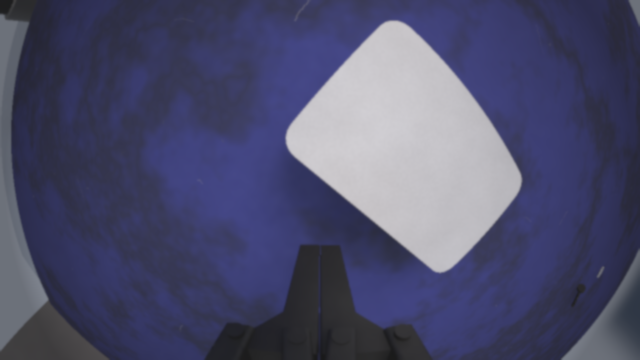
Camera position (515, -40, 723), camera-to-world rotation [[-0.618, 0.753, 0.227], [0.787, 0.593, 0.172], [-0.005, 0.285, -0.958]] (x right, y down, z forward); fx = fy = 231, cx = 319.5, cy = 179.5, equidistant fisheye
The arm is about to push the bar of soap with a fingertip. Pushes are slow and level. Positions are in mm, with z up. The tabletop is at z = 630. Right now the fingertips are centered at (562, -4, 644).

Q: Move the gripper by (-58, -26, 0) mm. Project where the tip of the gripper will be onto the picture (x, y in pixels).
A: (365, 105)

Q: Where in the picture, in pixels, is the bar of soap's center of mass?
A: (418, 157)

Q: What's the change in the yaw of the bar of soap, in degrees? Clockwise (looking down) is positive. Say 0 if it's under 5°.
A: 38
